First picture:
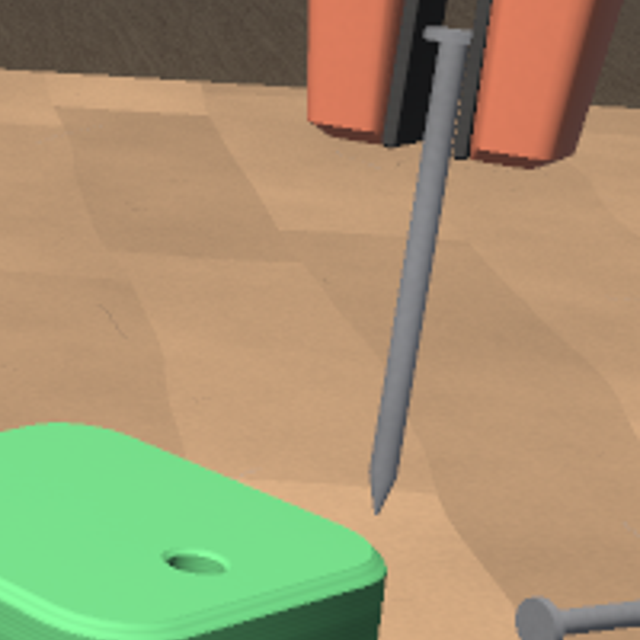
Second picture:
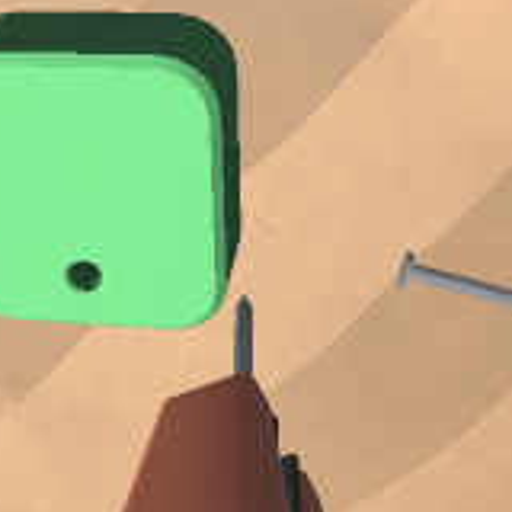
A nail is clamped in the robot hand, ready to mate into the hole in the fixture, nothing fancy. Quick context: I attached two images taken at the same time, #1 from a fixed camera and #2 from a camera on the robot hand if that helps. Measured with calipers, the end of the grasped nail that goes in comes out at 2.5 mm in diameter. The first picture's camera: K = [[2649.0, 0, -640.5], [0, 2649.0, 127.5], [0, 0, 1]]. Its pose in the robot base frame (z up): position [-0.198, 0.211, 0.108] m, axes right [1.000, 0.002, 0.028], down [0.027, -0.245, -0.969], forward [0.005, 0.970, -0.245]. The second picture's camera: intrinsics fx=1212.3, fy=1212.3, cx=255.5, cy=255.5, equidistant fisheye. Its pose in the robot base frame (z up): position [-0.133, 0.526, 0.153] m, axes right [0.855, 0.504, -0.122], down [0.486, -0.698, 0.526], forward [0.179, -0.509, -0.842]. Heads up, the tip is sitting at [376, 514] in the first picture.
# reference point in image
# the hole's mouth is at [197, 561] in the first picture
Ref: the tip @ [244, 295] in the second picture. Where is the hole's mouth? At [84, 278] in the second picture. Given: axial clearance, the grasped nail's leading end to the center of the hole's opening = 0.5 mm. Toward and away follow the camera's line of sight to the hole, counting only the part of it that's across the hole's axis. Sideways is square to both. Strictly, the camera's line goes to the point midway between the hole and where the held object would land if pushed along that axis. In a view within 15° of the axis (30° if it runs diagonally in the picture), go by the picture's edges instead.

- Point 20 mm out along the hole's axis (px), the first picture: [221, 344]
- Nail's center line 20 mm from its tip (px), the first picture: [411, 301]
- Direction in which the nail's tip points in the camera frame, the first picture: [-0.11, 0.98, 0.14]
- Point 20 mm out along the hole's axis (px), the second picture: [47, 364]
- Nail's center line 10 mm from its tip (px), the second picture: [243, 335]
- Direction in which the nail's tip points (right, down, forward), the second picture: [0.00, -0.48, 0.87]
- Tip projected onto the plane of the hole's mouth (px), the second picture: [244, 293]
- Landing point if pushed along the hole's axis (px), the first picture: [375, 519]

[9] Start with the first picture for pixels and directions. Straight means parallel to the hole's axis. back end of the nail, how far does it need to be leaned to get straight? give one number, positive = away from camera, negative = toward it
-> -7°

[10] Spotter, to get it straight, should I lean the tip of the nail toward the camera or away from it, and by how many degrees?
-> Away from the camera, 7°

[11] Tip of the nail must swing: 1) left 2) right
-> 2

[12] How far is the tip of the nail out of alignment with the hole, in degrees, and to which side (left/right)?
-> 2 degrees, left

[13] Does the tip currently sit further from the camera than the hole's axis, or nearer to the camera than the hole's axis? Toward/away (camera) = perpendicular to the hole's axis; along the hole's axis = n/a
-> Further

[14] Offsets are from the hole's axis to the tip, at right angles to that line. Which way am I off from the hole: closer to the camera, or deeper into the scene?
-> Deeper into the scene.

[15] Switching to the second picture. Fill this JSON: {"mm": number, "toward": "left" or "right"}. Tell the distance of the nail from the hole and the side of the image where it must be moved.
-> {"mm": 22, "toward": "left"}
